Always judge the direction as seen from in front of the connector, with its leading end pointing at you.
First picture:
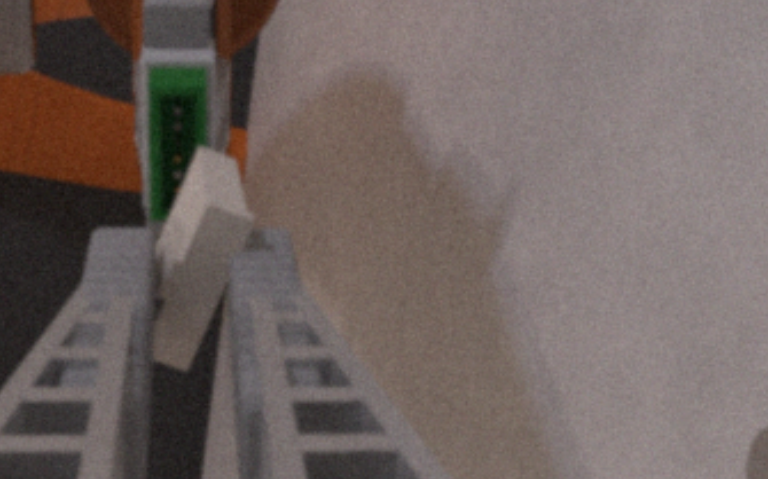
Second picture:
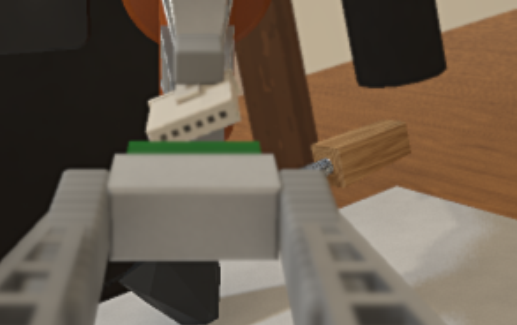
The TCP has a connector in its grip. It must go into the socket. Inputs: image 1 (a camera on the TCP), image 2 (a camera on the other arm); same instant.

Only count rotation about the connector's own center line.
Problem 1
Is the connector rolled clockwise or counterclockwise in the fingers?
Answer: Counterclockwise
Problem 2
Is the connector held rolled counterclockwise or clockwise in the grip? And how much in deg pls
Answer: Counterclockwise, 22 degrees
